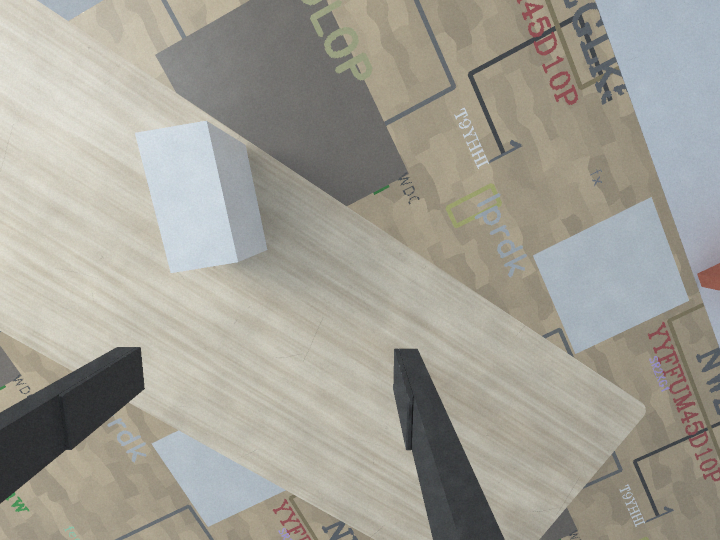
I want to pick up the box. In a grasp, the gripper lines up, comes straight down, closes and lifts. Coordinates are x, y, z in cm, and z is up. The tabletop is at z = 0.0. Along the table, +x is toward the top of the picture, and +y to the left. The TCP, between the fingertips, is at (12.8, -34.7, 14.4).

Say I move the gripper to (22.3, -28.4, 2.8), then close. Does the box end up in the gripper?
Yes

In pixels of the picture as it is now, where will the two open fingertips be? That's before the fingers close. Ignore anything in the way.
(139, 139) and (275, 141)

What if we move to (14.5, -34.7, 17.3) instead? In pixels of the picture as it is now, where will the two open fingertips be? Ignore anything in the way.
(65, 350) and (407, 352)

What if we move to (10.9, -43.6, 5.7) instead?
(387, 332) and (526, 333)

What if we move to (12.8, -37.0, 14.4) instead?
(213, 367) and (462, 368)
